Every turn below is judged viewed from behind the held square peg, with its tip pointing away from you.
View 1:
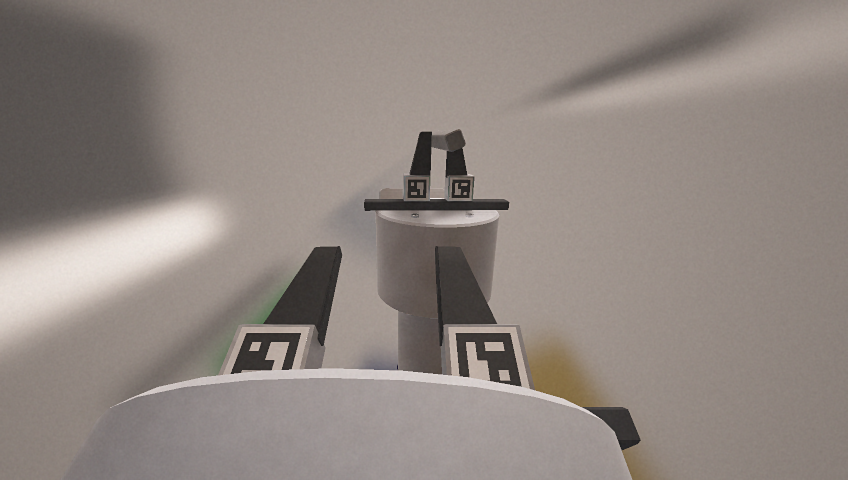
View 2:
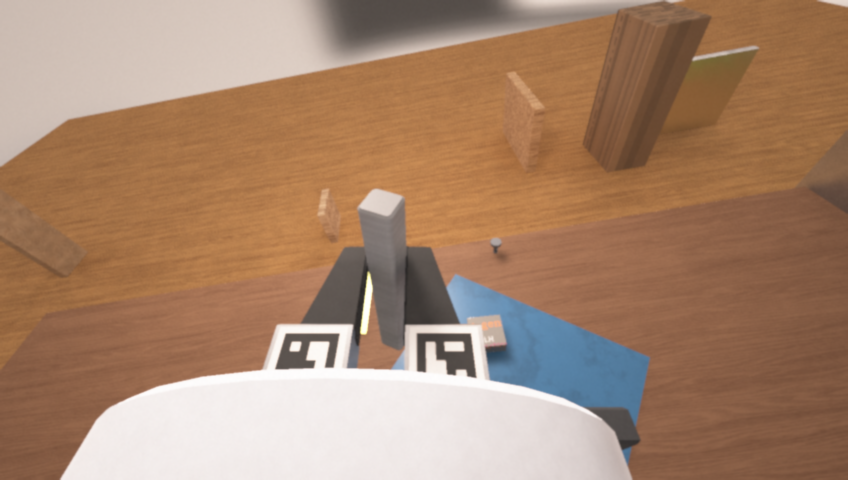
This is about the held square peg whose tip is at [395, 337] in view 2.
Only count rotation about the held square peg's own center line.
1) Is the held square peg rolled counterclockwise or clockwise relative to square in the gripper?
clockwise

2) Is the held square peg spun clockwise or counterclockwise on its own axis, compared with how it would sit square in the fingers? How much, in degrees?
23 degrees clockwise
